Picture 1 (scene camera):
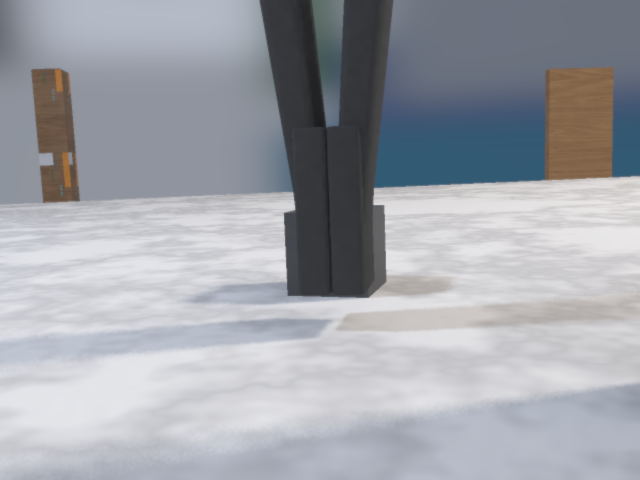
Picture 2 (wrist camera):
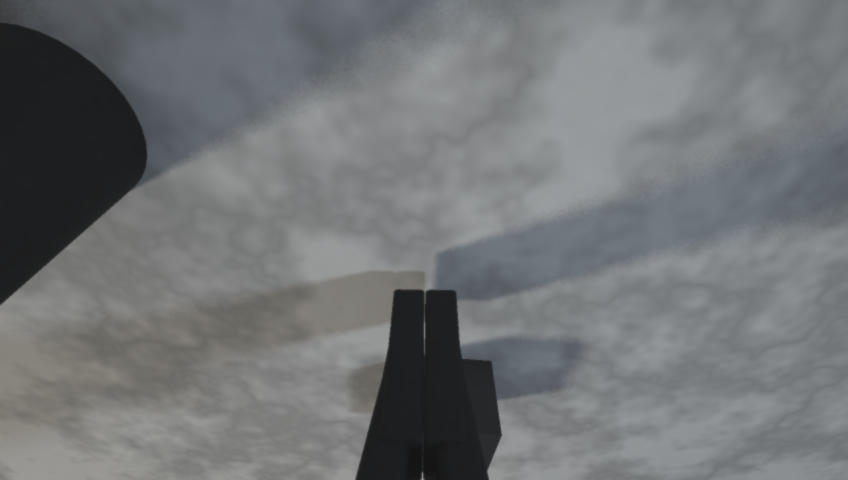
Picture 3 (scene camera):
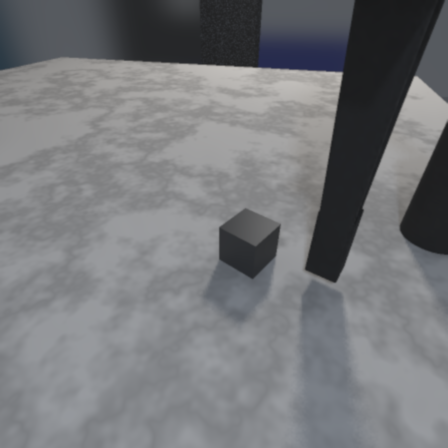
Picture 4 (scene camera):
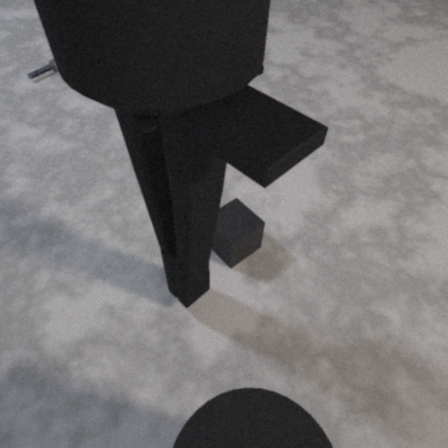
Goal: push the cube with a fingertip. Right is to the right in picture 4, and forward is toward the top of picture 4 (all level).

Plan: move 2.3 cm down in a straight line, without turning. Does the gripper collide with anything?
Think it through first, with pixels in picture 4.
Path of the gripper's tip: [189, 289] to [191, 307]
Height above the table: 0.9 cm to -1.3 cm
After 1.0 cm, a finger hits the table at [191, 280].
Answer: Yes.
